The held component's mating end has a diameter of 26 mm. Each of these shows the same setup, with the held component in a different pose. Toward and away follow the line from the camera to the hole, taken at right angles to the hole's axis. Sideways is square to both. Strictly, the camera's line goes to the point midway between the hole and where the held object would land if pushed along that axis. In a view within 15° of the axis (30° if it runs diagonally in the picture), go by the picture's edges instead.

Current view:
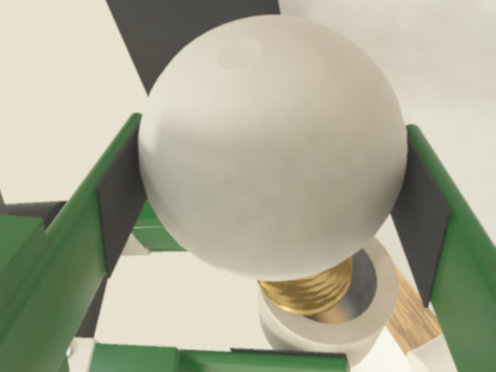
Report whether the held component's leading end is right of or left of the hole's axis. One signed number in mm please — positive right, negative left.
-6
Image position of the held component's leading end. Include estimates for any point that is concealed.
(304, 270)
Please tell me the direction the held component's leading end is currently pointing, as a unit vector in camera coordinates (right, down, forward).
[0.29, 0.60, 0.75]

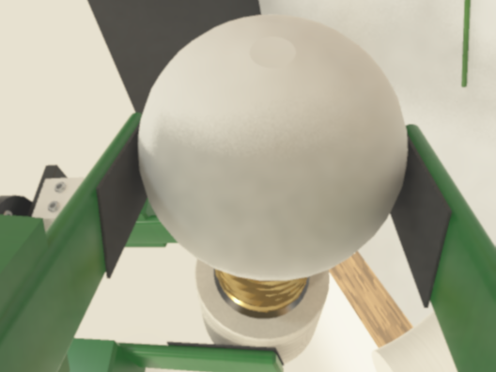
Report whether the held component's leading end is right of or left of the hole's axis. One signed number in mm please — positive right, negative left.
0
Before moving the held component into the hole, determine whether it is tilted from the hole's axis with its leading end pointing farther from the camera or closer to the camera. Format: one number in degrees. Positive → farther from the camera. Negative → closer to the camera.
0.0
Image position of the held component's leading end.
(261, 267)
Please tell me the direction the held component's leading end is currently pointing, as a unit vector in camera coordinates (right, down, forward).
[0.09, 0.59, 0.80]

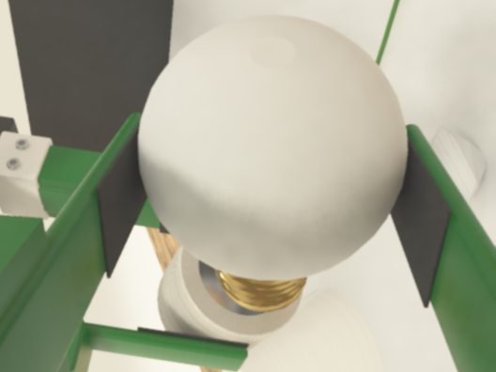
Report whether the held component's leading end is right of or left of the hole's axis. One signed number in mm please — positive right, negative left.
+3
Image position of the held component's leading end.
(261, 267)
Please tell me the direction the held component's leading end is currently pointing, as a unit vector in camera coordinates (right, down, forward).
[0.09, 0.59, 0.80]

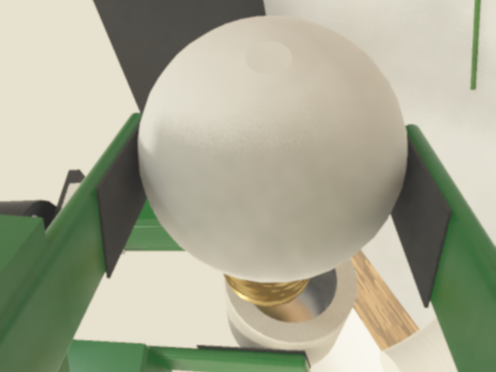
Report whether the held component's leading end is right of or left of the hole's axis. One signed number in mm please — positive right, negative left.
-7
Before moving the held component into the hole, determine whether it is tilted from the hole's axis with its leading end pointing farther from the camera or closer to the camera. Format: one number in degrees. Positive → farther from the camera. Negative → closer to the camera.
+2.1
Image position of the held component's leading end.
(266, 262)
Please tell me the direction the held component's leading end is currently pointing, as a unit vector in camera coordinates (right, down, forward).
[0.11, 0.57, 0.82]

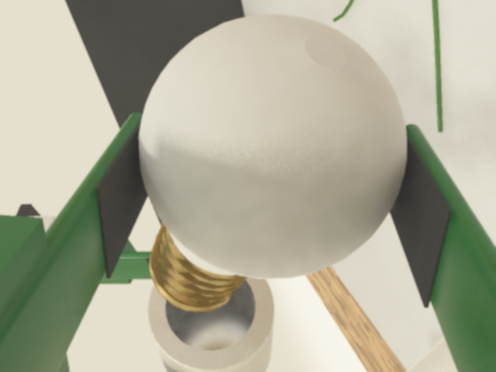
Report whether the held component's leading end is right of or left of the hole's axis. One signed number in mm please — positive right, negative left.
-3
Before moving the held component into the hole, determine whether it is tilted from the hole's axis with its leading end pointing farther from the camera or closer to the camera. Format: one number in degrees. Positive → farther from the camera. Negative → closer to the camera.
+7.1
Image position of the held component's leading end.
(193, 267)
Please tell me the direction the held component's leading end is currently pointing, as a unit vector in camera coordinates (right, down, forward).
[-0.25, 0.59, 0.76]
